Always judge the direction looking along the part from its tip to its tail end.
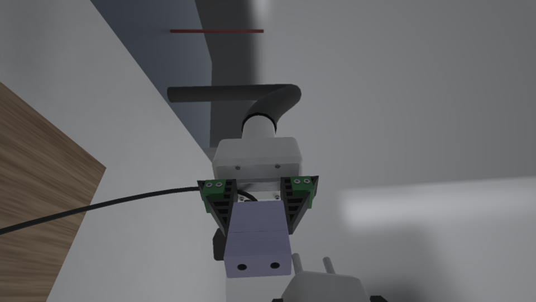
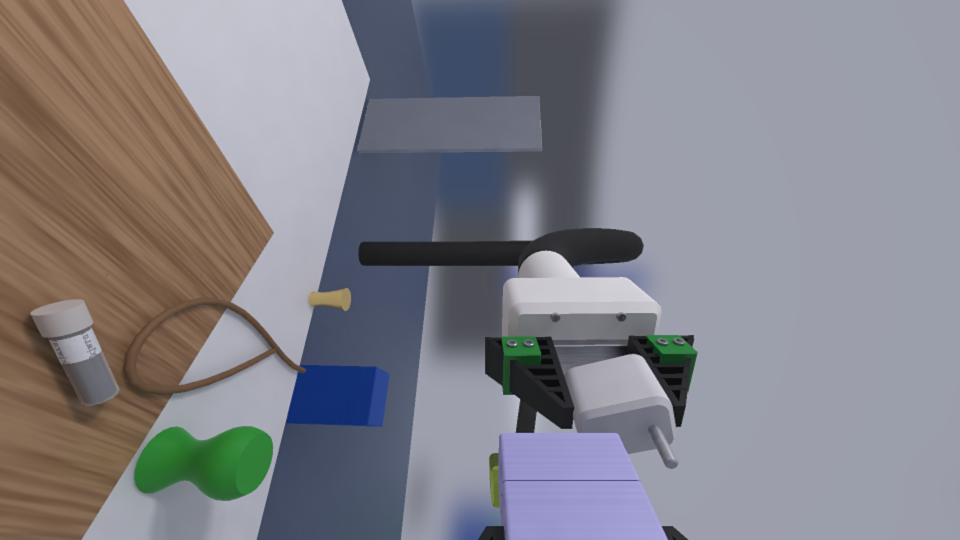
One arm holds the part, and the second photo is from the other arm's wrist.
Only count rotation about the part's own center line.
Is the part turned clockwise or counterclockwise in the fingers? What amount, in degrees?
Counterclockwise, 19°
